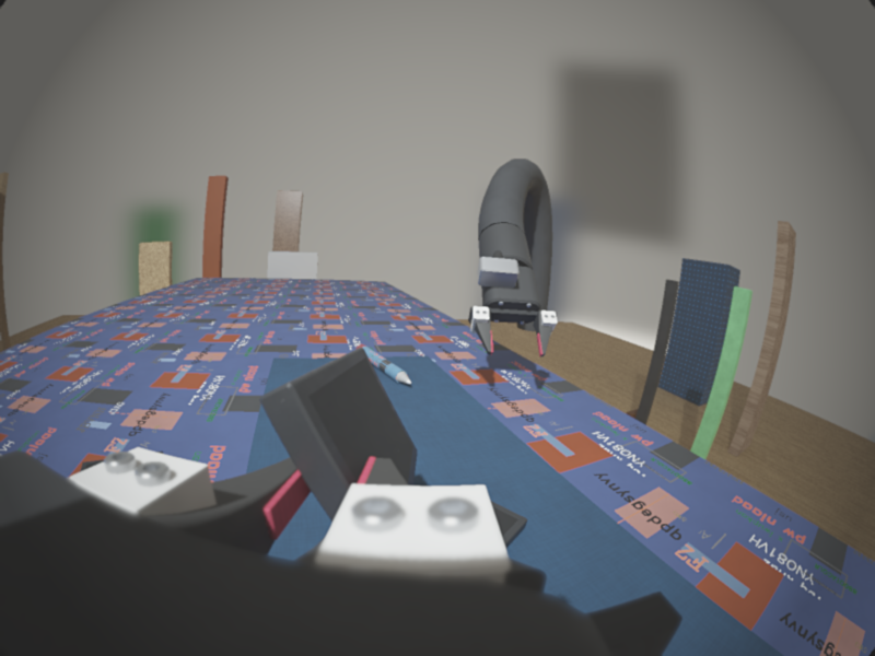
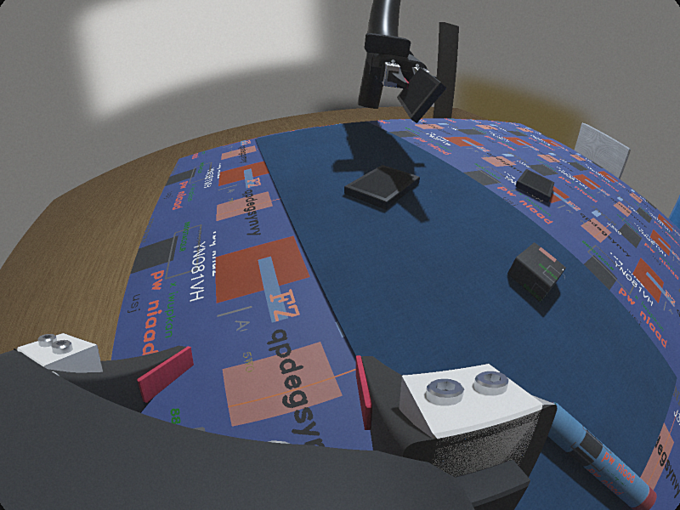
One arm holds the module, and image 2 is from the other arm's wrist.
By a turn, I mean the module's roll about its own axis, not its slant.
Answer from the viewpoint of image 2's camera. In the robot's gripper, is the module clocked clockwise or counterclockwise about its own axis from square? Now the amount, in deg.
clockwise, 26°

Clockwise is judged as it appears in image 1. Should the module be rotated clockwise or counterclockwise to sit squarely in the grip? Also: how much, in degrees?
clockwise, 26°
